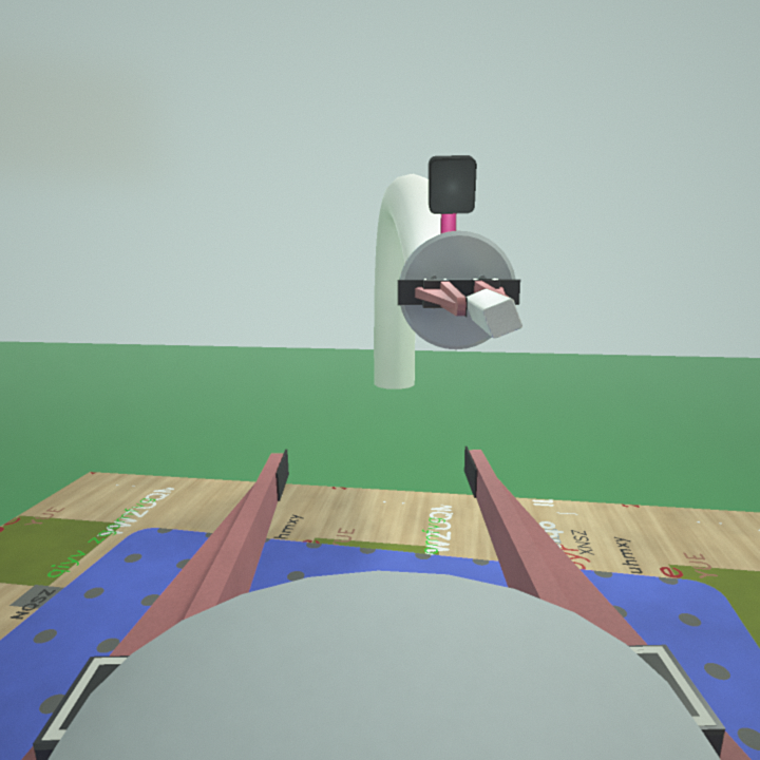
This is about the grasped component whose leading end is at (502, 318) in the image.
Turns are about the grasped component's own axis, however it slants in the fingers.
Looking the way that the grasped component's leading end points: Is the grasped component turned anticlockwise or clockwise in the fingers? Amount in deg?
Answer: Clockwise, 22°
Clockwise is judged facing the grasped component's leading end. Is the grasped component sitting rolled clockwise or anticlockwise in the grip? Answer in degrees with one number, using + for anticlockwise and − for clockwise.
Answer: +22
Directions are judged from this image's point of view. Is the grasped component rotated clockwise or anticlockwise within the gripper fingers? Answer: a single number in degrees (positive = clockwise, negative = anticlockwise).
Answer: -22
